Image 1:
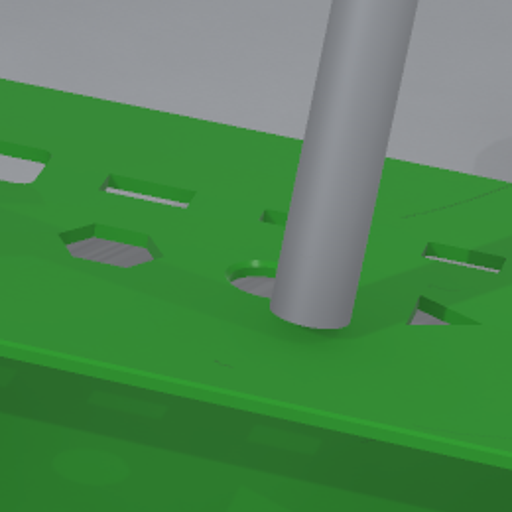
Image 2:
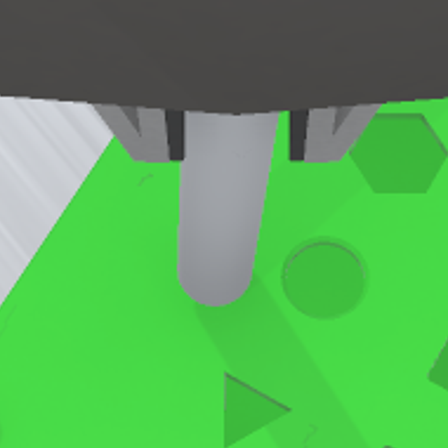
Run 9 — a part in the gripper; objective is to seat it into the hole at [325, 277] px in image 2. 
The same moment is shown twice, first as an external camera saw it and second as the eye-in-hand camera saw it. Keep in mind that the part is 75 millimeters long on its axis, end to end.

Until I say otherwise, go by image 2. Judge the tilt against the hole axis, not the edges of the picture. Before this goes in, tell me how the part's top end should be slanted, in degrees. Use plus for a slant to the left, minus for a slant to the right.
+2.9°
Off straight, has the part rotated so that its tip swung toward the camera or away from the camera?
Away from the camera
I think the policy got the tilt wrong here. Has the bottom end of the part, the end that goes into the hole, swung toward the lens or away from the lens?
away
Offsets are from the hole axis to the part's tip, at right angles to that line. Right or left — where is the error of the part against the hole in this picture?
Left
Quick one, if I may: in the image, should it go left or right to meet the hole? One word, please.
right
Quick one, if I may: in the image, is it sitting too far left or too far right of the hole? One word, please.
left
